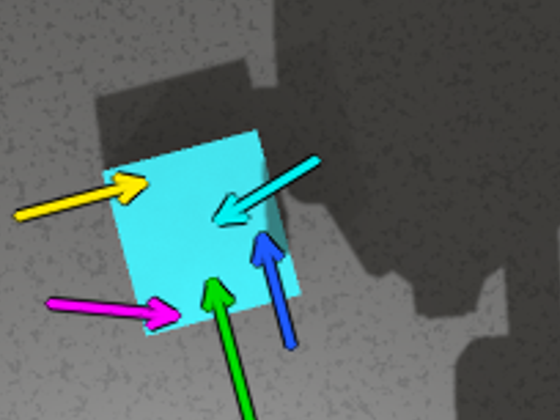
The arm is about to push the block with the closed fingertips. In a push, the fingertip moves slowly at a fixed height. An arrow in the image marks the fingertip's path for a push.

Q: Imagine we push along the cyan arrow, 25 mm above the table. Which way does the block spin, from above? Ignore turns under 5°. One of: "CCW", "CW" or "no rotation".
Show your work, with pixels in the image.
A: The push goes from (315, 160) to (219, 219).
In the image, it goes mostly left.
The center of mass is at (199, 231).
The push's line passes through the center of mass.
Pushing left, through the center of mass, slides it with almost no turn.
Answer: no rotation
